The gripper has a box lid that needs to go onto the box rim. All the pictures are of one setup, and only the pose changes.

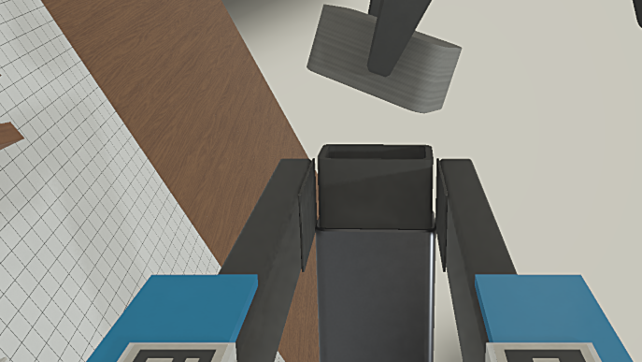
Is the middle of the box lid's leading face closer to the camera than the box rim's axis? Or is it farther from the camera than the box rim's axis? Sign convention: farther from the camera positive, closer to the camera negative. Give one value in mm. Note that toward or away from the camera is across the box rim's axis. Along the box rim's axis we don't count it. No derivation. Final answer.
-2.3
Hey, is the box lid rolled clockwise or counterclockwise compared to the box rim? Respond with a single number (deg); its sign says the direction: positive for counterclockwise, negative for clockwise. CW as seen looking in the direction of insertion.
-22
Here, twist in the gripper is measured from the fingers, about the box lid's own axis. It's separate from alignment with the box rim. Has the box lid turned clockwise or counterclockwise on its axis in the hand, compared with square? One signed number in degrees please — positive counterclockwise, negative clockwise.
-29
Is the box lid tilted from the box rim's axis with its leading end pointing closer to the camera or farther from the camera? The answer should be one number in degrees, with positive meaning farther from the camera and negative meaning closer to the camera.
1
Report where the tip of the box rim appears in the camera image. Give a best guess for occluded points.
[376, 151]
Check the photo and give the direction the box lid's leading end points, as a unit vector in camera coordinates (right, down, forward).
[-0.29, 0.92, 0.24]

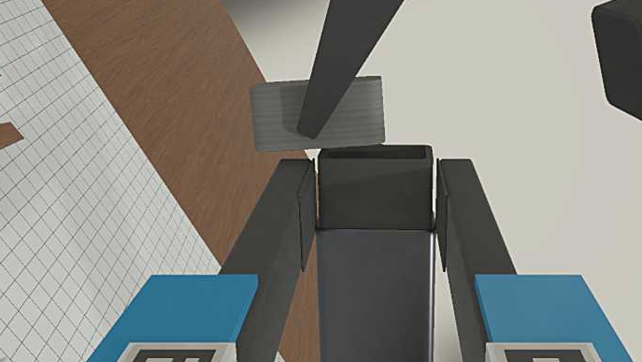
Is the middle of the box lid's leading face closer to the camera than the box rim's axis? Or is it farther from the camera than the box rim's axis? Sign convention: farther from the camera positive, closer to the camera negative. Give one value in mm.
4.7
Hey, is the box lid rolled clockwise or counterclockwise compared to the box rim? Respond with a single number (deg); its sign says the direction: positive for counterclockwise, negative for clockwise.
4
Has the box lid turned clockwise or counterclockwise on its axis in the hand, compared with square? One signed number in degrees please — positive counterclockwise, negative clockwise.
4
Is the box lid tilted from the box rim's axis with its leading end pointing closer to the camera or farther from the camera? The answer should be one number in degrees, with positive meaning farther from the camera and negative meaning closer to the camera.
-5
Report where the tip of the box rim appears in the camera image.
[376, 151]
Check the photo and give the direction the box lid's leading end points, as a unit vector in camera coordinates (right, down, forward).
[0.06, 0.99, 0.16]

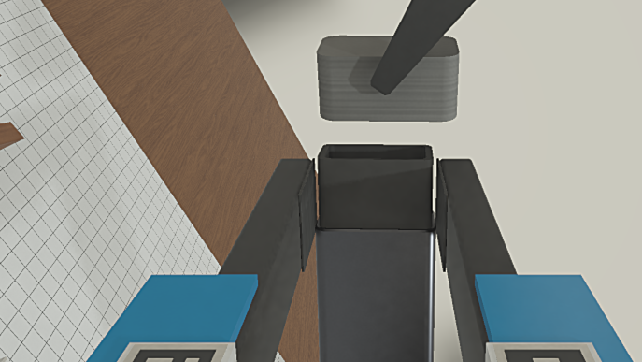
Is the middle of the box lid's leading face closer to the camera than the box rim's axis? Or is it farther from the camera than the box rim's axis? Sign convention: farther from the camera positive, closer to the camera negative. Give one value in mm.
-2.7
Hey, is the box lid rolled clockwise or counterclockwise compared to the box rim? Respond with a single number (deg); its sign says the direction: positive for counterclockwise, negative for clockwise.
0
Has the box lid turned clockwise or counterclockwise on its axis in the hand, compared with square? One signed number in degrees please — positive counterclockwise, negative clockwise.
0
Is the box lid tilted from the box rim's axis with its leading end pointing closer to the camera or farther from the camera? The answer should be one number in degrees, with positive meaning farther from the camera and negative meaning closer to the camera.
9
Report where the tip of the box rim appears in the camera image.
[376, 151]
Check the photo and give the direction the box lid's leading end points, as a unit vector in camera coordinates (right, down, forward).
[0.00, 0.91, 0.41]

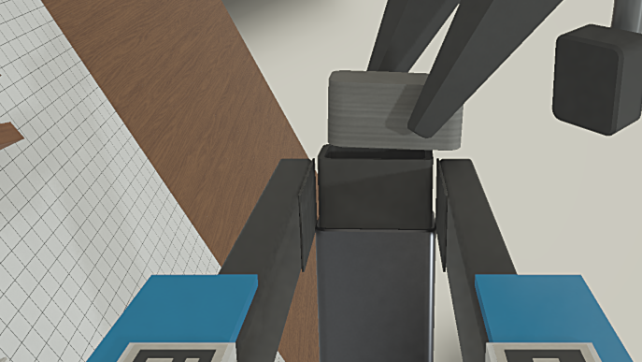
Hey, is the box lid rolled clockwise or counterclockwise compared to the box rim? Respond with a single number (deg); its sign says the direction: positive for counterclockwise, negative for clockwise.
2
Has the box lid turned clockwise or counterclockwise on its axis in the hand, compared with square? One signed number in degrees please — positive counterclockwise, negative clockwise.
-27
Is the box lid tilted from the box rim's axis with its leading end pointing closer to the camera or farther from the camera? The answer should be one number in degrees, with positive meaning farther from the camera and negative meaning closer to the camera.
0
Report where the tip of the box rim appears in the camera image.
[376, 151]
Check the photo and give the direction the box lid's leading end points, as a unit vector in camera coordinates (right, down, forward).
[-0.04, 0.97, 0.25]

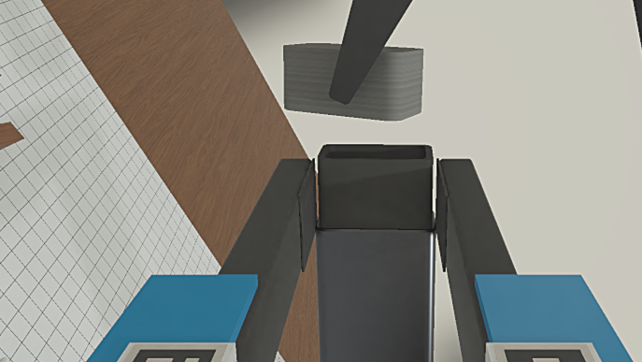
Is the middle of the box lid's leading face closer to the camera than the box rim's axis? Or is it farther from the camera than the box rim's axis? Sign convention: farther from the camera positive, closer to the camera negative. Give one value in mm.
1.3
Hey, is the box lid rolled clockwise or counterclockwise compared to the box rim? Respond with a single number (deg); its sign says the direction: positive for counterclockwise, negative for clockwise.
-23
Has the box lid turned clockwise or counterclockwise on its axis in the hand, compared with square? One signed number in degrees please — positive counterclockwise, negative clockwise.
-22
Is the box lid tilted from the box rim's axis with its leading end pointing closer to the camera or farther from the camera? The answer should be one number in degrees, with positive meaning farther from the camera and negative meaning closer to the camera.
-3
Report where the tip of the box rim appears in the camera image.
[376, 151]
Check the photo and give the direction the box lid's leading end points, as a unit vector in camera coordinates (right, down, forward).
[-0.02, 0.98, 0.20]

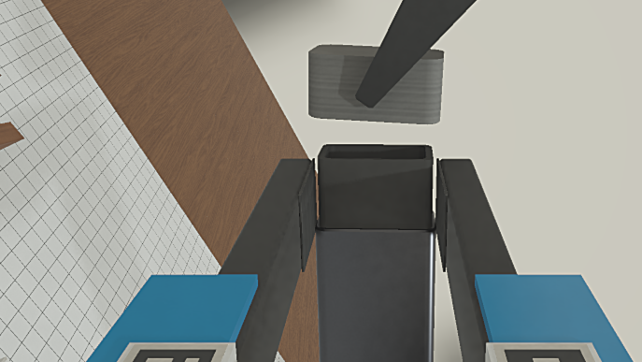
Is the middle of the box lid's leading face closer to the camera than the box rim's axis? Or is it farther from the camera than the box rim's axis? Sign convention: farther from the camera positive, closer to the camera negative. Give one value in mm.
3.8
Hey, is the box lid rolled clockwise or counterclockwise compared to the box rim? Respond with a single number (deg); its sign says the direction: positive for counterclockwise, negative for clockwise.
-4
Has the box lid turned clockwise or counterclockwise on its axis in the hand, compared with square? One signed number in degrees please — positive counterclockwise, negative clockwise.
0
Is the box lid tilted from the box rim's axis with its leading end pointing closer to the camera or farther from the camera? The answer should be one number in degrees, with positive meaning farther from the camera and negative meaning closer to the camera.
1
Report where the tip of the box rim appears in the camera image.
[376, 151]
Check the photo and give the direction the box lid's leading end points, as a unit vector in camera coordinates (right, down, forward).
[-0.03, 0.96, 0.27]

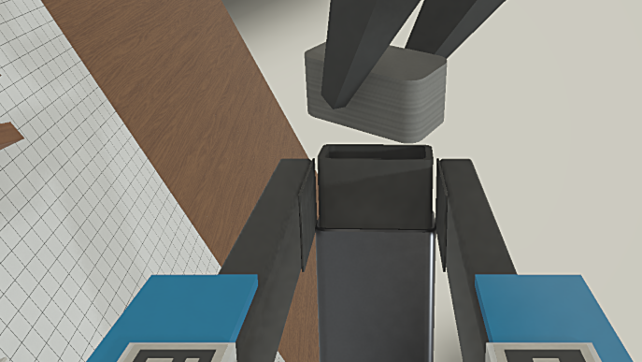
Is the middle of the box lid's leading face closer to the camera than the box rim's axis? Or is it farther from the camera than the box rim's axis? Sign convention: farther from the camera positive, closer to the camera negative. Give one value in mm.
0.1
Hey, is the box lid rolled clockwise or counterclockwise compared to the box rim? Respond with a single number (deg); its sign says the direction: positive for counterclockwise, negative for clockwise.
-30
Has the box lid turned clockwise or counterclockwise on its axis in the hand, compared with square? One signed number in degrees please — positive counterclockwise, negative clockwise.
13
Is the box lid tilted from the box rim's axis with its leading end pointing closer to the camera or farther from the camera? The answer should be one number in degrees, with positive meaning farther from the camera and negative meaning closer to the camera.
13
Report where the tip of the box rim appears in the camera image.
[376, 151]
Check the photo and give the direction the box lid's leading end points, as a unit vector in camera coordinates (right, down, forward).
[-0.01, 0.89, 0.46]

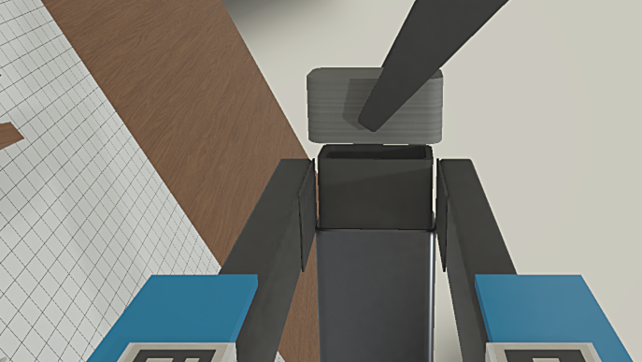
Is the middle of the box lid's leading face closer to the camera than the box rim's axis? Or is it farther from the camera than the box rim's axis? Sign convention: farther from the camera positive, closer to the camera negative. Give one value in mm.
0.0
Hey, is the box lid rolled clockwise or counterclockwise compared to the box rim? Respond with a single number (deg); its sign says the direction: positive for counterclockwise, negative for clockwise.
0
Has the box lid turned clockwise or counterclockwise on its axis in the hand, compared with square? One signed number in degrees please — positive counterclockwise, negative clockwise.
0
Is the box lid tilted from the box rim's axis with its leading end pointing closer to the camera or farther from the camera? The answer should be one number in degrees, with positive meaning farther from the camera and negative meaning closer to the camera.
0
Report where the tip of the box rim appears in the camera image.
[376, 151]
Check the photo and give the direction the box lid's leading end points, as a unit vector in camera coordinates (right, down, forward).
[0.00, 0.97, 0.25]
